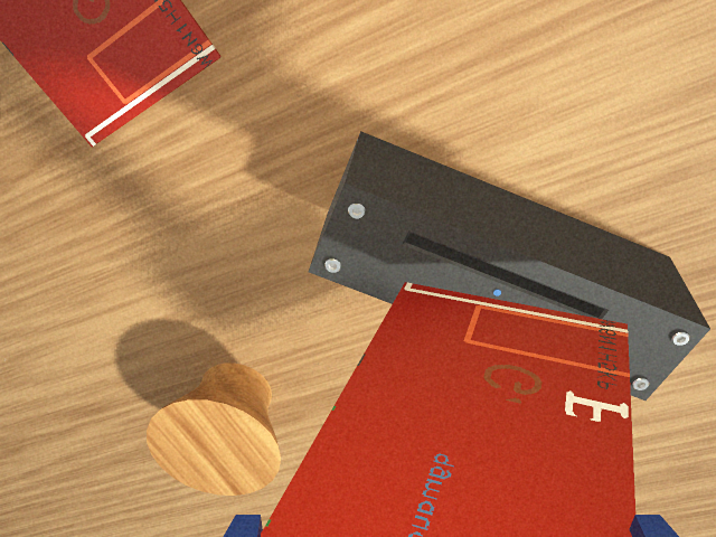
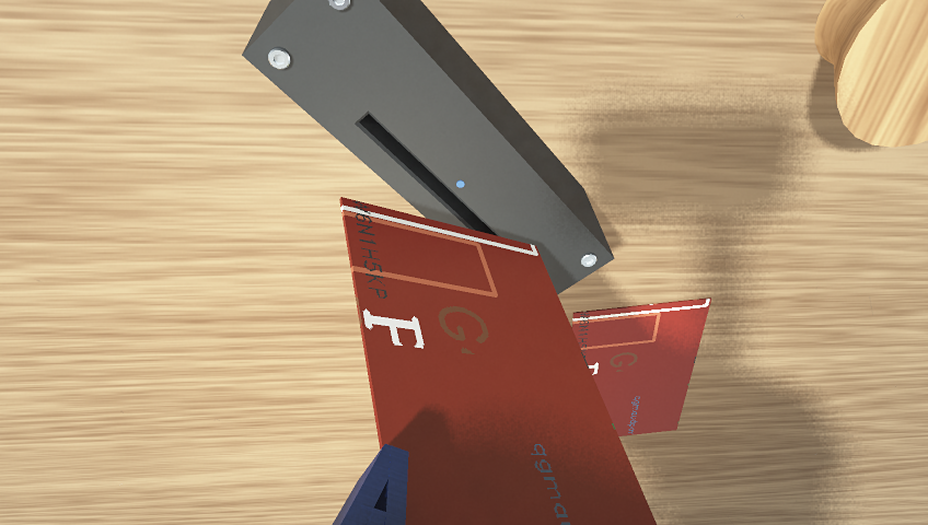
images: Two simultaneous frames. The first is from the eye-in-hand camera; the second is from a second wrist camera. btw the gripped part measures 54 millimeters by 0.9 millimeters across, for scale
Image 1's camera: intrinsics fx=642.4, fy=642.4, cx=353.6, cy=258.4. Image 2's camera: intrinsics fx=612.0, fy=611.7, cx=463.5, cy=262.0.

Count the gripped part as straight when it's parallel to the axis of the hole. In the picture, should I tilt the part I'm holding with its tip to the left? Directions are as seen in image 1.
Yes
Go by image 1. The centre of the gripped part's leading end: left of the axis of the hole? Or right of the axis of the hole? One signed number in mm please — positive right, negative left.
0.1
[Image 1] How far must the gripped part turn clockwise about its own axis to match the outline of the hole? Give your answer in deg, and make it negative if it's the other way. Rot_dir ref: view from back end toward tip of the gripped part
21
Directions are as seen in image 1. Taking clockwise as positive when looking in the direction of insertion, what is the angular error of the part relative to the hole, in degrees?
-21°
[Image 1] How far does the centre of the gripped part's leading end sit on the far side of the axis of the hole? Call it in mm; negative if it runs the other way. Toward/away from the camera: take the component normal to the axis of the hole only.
-0.4
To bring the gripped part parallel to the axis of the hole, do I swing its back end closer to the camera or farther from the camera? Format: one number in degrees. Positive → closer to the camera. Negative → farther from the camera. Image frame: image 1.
-7
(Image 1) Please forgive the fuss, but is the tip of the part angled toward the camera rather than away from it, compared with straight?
No
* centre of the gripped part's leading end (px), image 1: (510, 303)
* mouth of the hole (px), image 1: (506, 277)
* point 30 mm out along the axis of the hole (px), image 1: (517, 351)
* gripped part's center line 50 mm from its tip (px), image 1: (475, 438)
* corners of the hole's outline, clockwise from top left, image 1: (410, 233), (605, 310), (598, 319), (405, 243)
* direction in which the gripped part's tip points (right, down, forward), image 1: [0.33, -0.44, 0.84]
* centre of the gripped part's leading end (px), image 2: (447, 224)
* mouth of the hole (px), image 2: (444, 195)
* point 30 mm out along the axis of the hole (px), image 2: (453, 272)
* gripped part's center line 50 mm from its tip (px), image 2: (506, 413)
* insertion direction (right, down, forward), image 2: [-0.08, -0.63, 0.77]
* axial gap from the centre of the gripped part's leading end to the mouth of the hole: 12.0 mm
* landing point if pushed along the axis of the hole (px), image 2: (444, 196)
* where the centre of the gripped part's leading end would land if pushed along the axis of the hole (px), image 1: (506, 276)
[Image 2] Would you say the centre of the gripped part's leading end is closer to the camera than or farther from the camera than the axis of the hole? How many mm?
farther, 0.3 mm
